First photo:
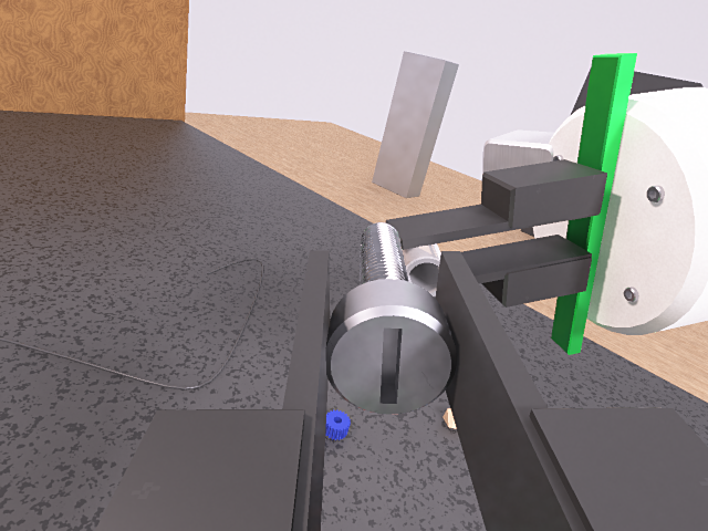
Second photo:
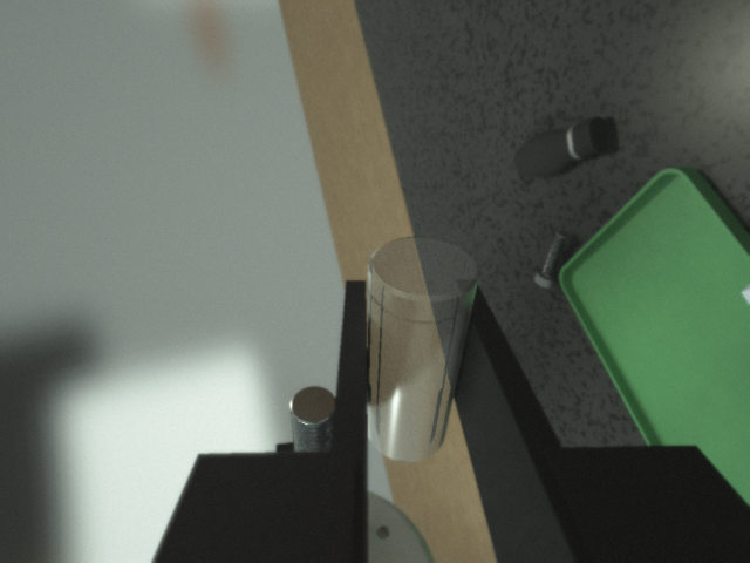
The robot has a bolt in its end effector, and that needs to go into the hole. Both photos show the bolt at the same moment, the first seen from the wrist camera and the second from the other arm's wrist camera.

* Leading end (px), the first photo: (380, 240)
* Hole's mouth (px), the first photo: (425, 278)
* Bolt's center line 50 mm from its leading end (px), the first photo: (389, 360)
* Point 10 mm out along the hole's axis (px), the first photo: (431, 295)
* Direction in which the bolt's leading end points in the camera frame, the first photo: [0.03, -0.40, 0.91]
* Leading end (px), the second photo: (313, 403)
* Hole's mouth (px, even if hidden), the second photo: (405, 426)
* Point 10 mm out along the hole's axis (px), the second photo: (402, 457)
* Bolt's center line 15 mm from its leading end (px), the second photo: (314, 442)
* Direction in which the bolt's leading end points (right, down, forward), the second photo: [0.06, -0.78, -0.62]
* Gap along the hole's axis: 10.6 mm
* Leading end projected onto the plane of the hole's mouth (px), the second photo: (310, 369)
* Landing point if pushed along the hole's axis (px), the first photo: (378, 225)
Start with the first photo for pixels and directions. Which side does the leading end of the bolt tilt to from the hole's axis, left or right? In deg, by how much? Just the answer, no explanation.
Right, 1 degree
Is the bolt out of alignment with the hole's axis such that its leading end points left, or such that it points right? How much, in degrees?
Right, 1 degree
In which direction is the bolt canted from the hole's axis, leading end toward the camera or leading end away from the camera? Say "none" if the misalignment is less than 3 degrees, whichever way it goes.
none
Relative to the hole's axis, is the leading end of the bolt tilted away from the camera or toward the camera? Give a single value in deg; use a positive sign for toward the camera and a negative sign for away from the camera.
-2
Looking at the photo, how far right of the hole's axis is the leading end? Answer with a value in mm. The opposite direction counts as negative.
-9.5
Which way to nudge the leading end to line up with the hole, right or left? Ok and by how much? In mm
Right, 9.5 mm
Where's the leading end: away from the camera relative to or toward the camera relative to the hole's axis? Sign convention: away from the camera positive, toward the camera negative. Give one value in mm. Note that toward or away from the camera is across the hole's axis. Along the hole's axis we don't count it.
-19.9
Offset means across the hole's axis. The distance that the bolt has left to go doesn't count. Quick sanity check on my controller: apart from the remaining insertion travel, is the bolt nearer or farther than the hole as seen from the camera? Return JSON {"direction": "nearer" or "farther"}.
{"direction": "nearer"}
